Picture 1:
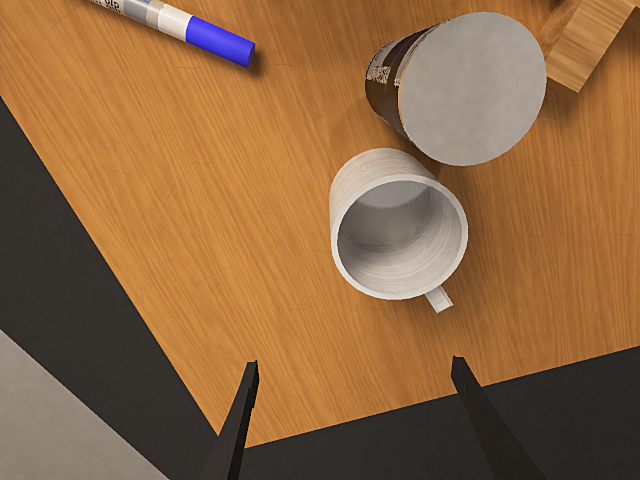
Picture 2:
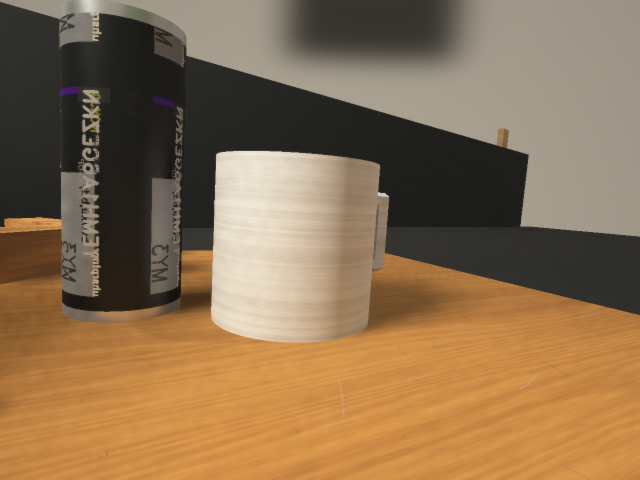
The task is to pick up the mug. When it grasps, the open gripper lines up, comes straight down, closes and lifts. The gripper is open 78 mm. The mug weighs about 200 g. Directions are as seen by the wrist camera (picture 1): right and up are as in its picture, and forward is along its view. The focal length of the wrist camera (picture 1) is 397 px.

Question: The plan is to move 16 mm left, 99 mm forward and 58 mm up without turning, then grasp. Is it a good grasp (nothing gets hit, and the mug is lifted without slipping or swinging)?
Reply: Yes.

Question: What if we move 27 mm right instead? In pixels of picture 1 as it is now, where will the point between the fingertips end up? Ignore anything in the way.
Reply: (422, 367)

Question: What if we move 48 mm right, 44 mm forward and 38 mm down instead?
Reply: (440, 414)

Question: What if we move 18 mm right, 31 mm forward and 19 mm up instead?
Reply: (386, 308)

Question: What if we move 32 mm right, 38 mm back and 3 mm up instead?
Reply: (469, 398)

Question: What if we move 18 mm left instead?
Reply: (309, 366)

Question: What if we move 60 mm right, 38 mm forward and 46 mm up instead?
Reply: (467, 251)

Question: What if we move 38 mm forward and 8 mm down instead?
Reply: (348, 359)

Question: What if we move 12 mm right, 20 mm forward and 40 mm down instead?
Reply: (377, 440)
